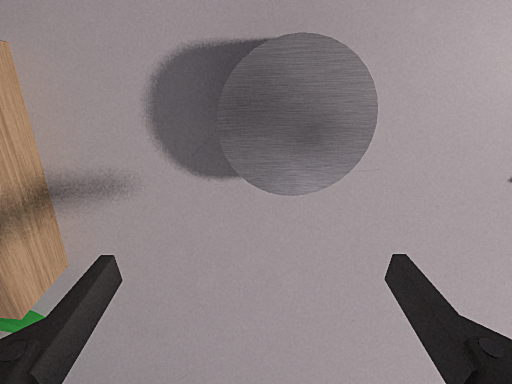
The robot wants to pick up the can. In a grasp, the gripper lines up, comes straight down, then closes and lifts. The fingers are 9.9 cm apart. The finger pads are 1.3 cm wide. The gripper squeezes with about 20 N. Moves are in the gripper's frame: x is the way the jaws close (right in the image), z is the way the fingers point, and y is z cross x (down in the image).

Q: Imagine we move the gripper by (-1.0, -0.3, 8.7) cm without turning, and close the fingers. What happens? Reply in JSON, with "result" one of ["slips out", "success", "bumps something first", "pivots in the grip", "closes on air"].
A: {"result": "bumps something first"}

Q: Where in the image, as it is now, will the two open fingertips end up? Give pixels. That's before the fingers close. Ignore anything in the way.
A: (163, 168) and (313, 168)

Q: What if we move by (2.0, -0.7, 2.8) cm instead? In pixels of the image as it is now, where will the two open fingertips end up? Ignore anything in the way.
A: (187, 211) and (406, 211)

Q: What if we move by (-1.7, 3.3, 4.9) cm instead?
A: (142, 248) and (307, 248)

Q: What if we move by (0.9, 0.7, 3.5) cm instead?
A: (172, 227) and (369, 226)

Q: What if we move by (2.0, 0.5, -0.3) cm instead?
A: (172, 284) and (441, 283)

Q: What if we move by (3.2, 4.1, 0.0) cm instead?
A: (215, 336) and (437, 334)

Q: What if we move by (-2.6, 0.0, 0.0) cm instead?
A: (46, 268) and (317, 267)

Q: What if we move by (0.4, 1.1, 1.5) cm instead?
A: (150, 262) and (376, 261)
